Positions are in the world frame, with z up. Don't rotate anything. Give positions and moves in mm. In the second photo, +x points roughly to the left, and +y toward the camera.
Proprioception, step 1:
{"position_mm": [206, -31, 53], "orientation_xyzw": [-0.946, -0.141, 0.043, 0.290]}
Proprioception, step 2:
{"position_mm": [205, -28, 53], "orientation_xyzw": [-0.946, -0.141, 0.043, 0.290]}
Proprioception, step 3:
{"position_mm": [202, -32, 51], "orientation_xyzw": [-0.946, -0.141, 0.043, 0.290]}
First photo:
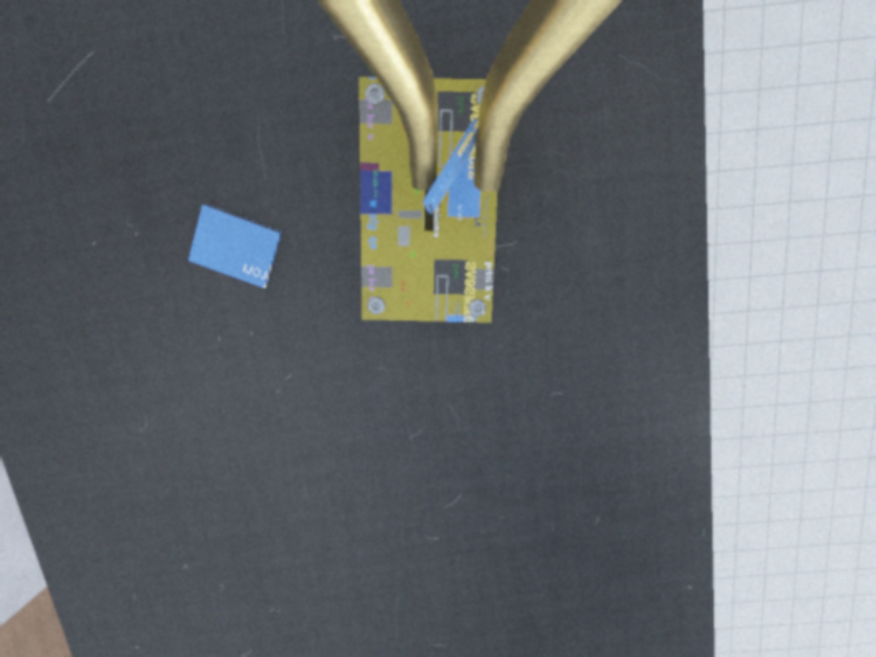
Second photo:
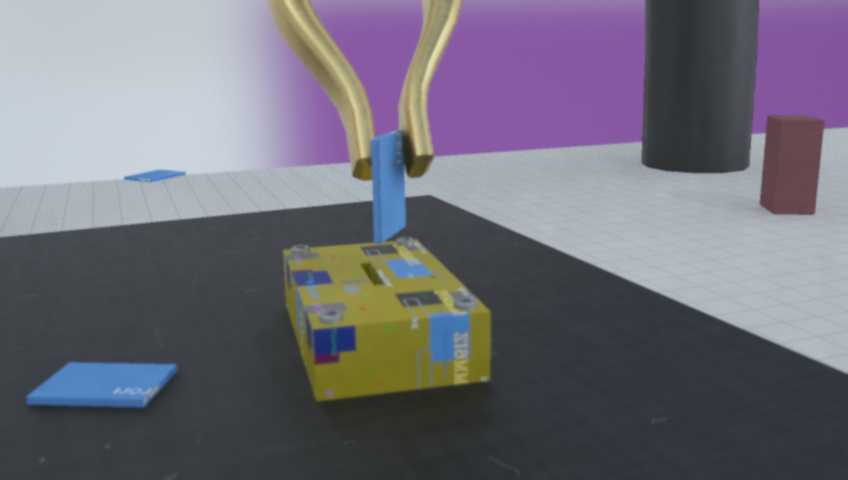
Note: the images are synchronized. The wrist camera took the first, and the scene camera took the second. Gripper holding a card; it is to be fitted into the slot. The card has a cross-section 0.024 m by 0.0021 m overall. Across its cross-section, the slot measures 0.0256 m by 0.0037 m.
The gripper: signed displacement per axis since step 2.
[-3, -4, -2]
